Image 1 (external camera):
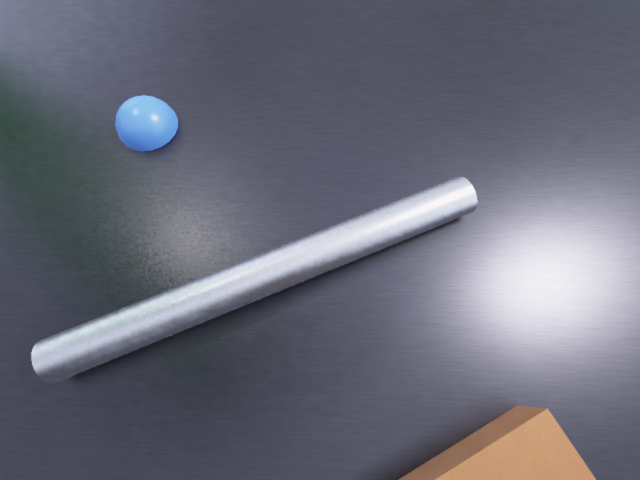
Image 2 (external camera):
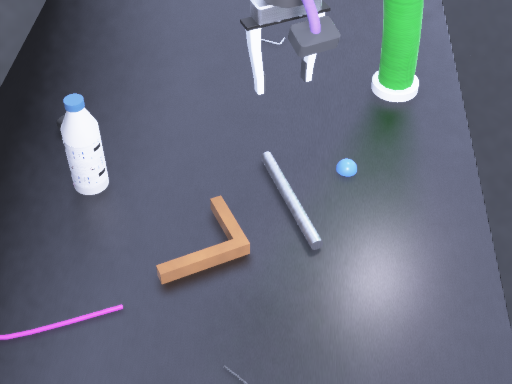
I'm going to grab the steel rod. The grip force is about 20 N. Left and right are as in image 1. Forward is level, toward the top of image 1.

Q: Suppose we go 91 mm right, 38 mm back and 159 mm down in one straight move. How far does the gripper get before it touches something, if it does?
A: All the way
